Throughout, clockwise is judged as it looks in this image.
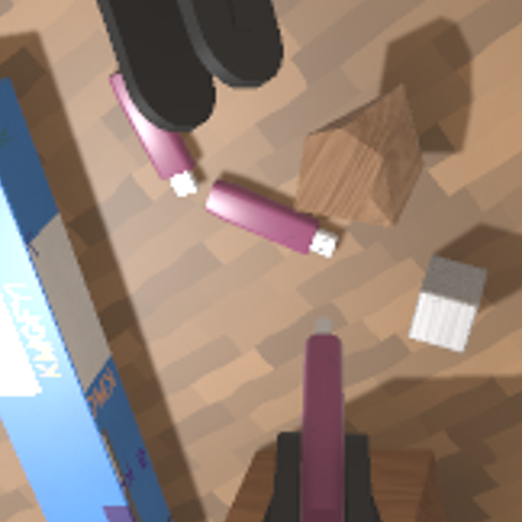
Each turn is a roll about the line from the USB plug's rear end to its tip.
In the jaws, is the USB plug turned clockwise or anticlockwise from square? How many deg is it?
0 degrees
